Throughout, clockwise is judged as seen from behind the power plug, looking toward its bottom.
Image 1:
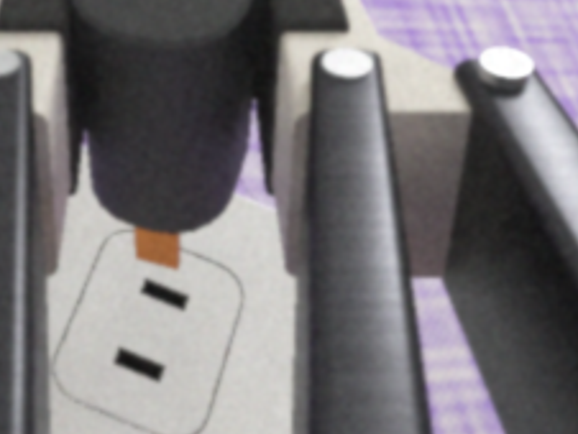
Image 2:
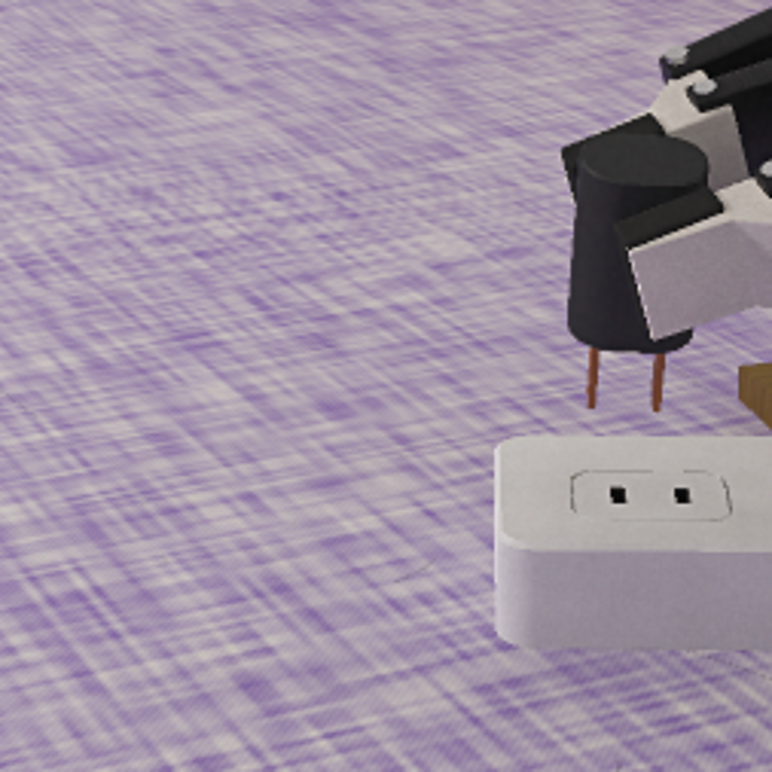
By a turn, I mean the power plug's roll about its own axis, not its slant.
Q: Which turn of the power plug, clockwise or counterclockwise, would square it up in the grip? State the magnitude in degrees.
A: Counterclockwise, 17 deg
